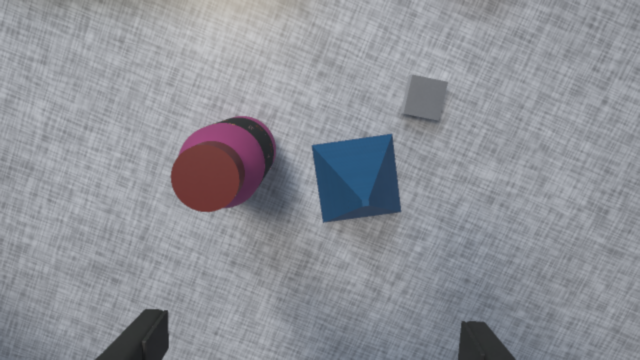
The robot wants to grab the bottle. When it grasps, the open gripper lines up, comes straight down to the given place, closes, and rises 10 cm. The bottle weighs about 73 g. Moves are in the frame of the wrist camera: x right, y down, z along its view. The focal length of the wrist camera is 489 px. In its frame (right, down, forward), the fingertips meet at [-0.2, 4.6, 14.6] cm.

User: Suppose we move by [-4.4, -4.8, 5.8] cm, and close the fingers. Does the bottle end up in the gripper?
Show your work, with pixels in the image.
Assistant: Open fingertips: [107, 172] and [314, 180]
Their height above the table: 9.1 cm
Way in: clear.
The fingers overlap it by 0.6 cm from their tips.
Width at the pads: 2.7 cm
Once gripped, the pads press on it head-on.
Weight: about 73 g
Center of mass: [229, 159], 0.0 cm horizontally from the middle of where it's gripped
The pads can hold that.
Answer: Yes.

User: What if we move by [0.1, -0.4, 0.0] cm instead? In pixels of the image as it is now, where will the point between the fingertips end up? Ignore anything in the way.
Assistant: [316, 321]

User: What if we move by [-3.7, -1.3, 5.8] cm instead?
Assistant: [227, 258]

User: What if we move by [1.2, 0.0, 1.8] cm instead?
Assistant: [351, 317]

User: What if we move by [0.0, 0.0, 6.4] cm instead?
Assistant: [315, 287]

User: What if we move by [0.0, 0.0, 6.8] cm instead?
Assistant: [315, 285]
